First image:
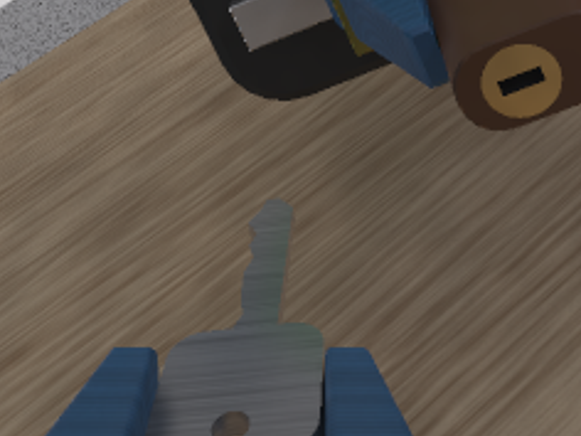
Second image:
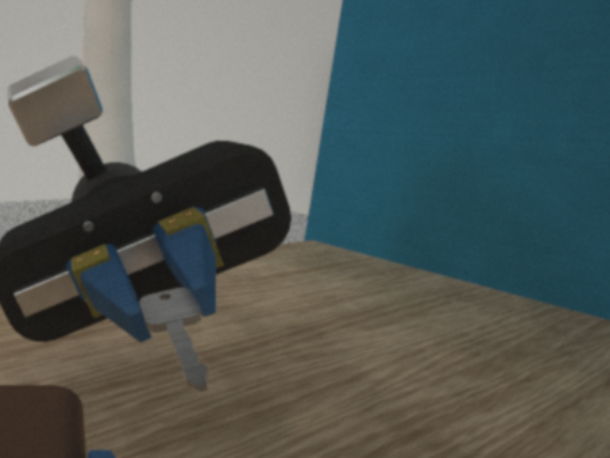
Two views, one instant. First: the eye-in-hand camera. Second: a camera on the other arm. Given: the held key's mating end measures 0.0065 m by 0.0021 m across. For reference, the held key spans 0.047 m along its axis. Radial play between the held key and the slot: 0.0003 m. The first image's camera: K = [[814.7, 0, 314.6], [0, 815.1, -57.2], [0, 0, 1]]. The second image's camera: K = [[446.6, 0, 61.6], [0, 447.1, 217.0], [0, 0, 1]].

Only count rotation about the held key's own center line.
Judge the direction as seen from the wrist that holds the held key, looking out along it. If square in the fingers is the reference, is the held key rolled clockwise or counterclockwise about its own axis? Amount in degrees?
Counterclockwise, 9 degrees
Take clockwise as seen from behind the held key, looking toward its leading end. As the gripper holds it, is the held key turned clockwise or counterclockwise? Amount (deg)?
Counterclockwise, 9 degrees
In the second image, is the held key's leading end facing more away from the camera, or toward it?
Toward
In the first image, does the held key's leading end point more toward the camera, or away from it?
Away
